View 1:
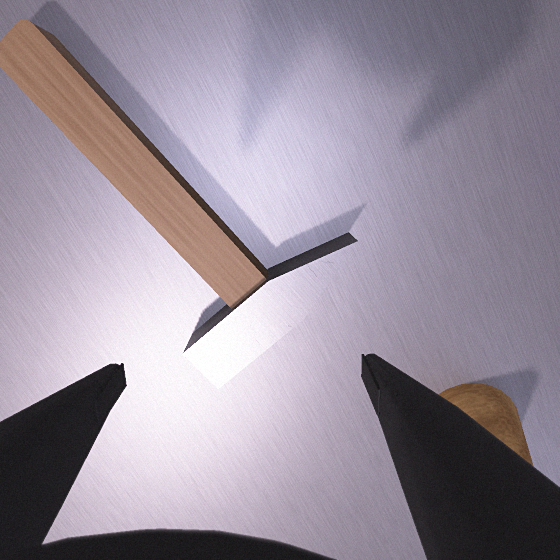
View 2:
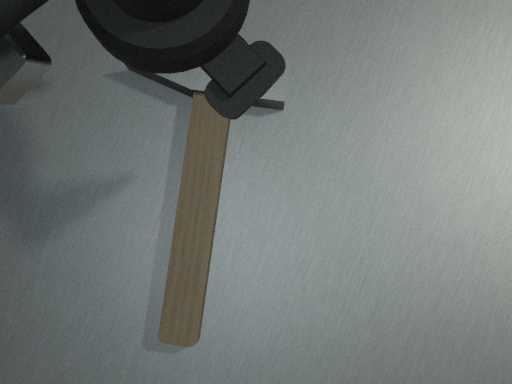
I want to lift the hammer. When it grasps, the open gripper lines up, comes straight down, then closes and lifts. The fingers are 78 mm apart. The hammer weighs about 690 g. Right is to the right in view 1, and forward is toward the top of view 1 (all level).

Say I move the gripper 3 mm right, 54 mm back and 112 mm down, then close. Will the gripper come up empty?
Yes.

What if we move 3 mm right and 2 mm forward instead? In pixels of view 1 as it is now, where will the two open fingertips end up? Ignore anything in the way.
(133, 369) and (370, 361)

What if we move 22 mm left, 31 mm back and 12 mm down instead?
(83, 434) and (291, 426)

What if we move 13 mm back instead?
(129, 409) and (359, 401)
